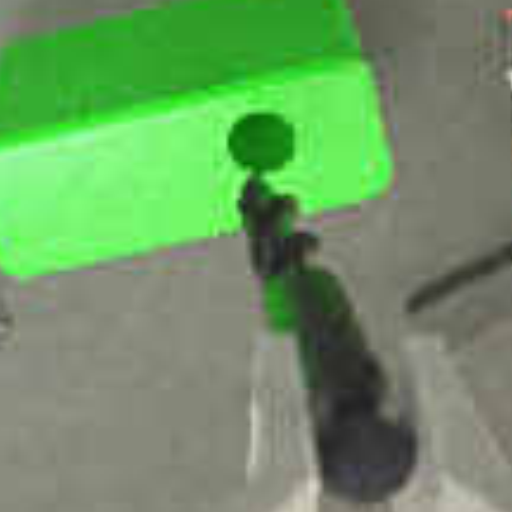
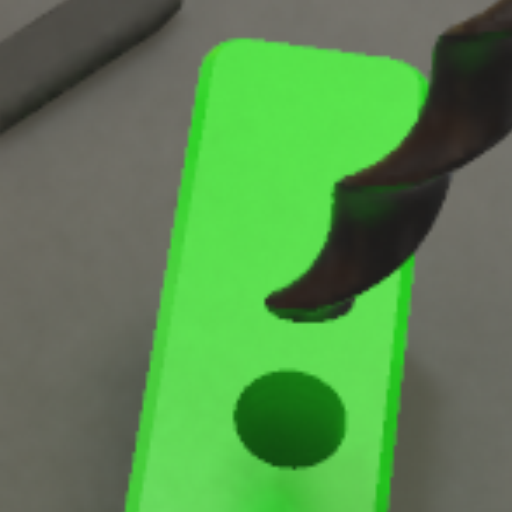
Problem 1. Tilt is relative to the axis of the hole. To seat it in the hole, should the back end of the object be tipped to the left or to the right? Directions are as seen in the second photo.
left
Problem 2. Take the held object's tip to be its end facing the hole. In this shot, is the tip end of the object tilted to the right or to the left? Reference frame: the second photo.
It's tilted to the left.
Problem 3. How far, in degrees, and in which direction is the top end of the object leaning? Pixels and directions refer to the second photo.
14.4° to the right
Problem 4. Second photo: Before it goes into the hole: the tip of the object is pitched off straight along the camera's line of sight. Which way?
Away from the lens
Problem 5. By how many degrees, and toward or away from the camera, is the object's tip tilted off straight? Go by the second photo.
3.5 degrees, away from the camera.
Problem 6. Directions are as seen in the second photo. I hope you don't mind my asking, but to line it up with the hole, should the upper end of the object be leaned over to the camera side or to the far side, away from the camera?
Far side
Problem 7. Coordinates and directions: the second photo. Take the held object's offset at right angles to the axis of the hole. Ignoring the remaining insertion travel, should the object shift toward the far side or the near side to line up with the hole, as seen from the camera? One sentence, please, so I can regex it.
It should shift toward the near side.
